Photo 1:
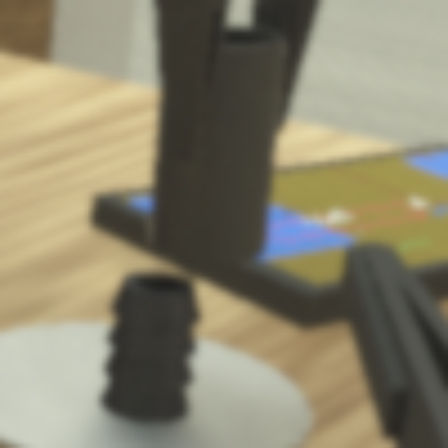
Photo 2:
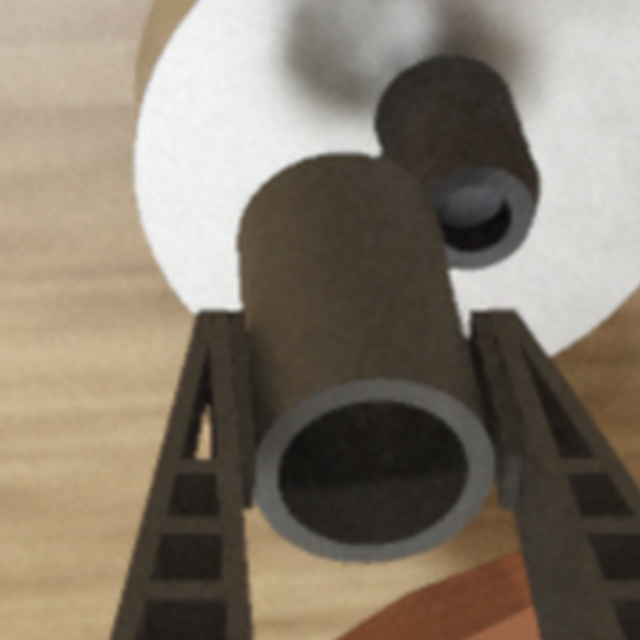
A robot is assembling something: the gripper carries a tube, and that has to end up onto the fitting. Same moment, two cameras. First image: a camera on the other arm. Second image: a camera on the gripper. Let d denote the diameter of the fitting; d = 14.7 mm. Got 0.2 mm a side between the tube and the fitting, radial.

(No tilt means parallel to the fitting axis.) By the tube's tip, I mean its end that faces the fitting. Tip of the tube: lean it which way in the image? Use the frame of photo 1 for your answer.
Left

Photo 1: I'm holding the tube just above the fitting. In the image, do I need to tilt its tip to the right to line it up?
No

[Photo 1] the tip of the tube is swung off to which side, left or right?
right

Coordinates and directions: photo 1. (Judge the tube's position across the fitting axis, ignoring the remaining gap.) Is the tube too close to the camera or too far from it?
Too far

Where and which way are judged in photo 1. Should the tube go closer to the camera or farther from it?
Closer

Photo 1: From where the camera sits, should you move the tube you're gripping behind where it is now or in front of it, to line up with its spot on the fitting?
In front

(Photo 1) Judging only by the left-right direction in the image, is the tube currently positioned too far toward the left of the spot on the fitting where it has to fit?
No

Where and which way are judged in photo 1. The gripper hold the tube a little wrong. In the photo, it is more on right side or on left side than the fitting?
Right side

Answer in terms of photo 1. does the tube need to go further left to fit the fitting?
yes
